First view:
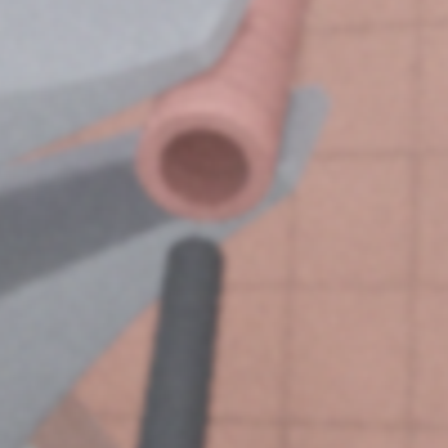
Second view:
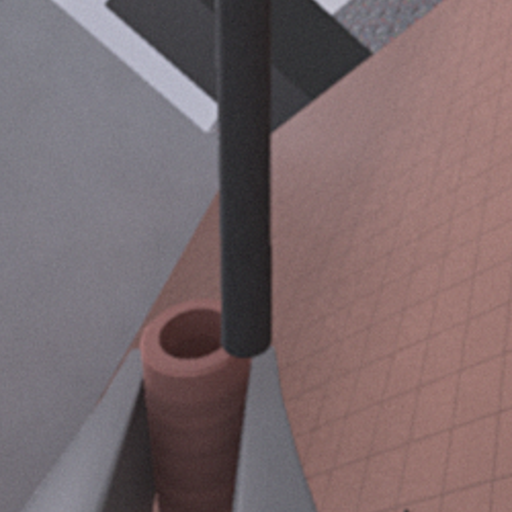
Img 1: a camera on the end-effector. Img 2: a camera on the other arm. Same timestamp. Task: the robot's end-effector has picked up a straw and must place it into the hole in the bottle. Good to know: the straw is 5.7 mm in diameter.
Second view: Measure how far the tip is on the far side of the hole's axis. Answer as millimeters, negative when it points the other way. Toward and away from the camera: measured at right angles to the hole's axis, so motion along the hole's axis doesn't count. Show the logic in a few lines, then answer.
The second view: tip at [246, 341], hole at [195, 332]
The first view: tip at [195, 260], hole at [204, 167]
Let g be the gap along the axis, d the offset away from the second view's camera, and s the offset to the right in the second view
s ≈ 5.8 mm
In the second view it looks -1.8 mm out along the axis: 0.77 g + 0.64 d - 0.02 s = -1.8
In the first view it looks 8.5 mm out along the axis: 0.57 g - 0.68 d + 0.45 s = 8.5
Solving: g = 3.0 mm, d = -6.2 mm
Final answer: -6.2

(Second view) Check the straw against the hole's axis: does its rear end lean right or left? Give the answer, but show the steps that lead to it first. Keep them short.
Tip at [246, 341]
30 mm back along its center line: [244, 86]
If it were straight, that would be at [231, 94]
The difference has a component of 14.2 px right
At about 9.77 px/mm, that's 14.2 / 9.77 = 1.5 mm
Its rear end leans asin(1.5 / 30) = 3° that way, so its tip points left
Final answer: right

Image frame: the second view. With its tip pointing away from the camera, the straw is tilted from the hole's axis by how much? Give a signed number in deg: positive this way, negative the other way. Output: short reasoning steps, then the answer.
Tip at [246, 341]
30 mm back along its center line: [244, 86]
If it were straight, that would be at [231, 94]
The difference has a component of 6.8 px farther from the camera
At about 3.88 px/mm, that's 6.8 / 3.88 = 1.8 mm
Its rear end leans asin(1.8 / 30) = 3° that way, so its tip points closer to the camera
Final answer: -3

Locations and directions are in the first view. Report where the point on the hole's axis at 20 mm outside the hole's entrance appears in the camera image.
[167, 304]

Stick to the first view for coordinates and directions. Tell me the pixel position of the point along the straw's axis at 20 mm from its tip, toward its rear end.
[176, 409]

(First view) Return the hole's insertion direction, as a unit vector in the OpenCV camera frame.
[0.07, -0.44, 0.90]

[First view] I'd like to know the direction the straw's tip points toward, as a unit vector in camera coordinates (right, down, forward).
[-0.01, -0.44, 0.90]

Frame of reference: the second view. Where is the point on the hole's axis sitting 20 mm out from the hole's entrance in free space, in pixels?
[182, 183]

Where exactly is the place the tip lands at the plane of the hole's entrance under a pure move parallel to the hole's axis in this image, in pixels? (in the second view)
[248, 362]

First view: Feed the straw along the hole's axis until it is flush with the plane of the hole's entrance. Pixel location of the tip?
[200, 241]

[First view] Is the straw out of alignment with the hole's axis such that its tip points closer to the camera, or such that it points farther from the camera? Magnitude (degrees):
farther, 1°
